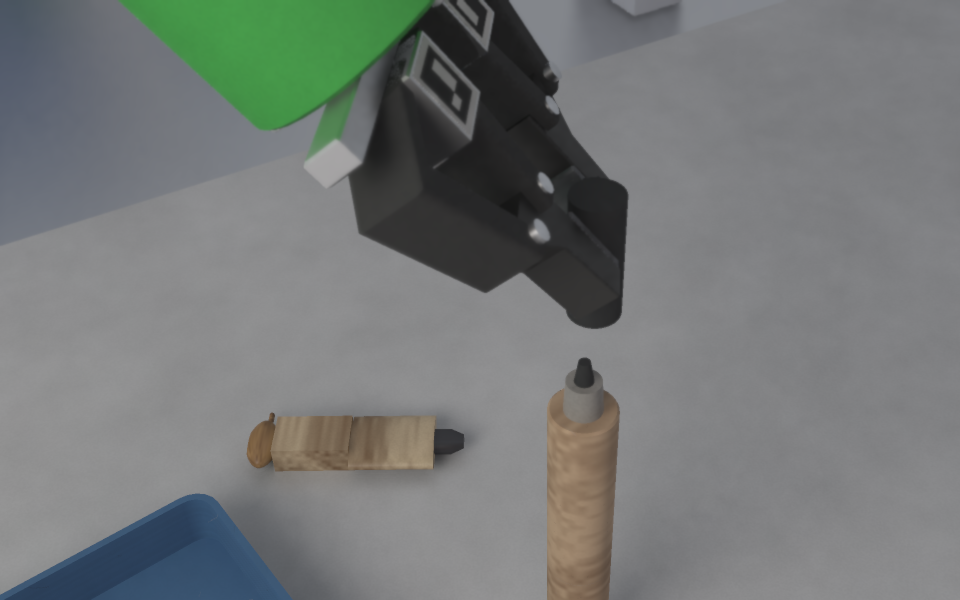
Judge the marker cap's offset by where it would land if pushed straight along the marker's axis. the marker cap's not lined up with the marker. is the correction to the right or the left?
to the left
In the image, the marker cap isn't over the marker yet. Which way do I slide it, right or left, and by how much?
Left, 1.7 mm
